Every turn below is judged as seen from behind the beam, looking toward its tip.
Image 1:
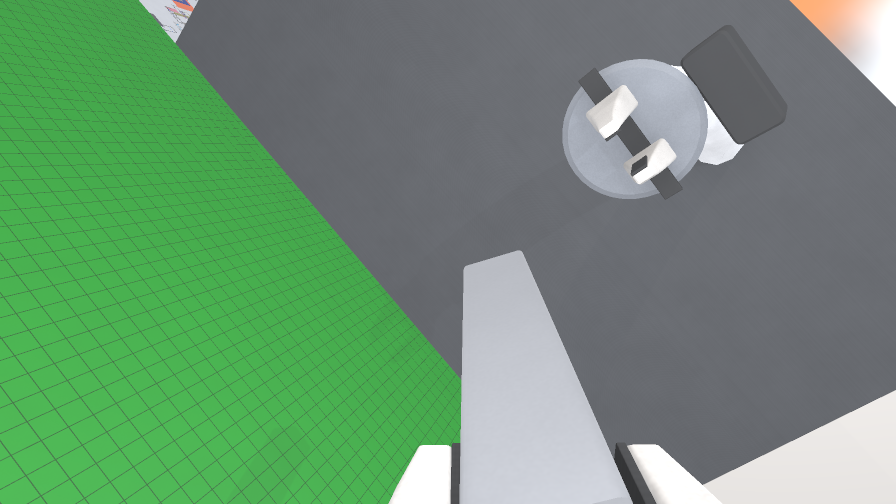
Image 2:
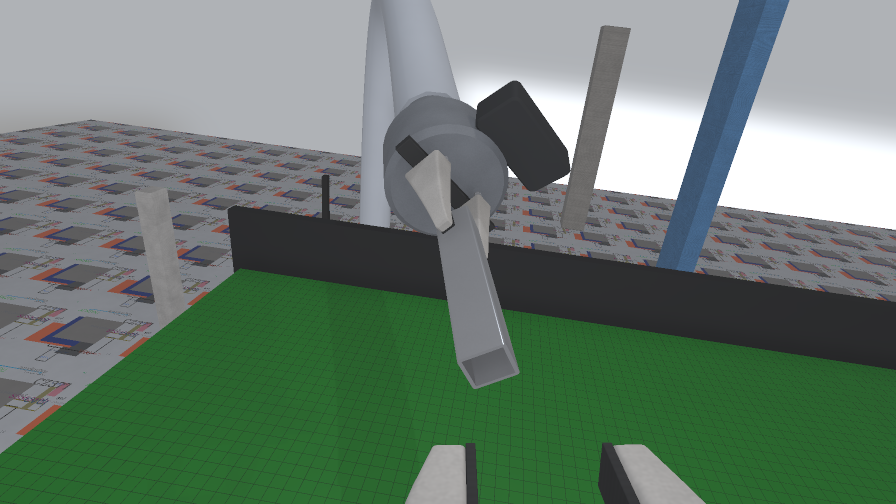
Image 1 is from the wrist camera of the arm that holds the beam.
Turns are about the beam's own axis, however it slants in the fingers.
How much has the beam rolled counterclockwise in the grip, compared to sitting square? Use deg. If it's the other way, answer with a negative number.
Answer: +18
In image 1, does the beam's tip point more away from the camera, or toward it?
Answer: Away
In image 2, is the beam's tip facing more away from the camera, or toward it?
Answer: Toward
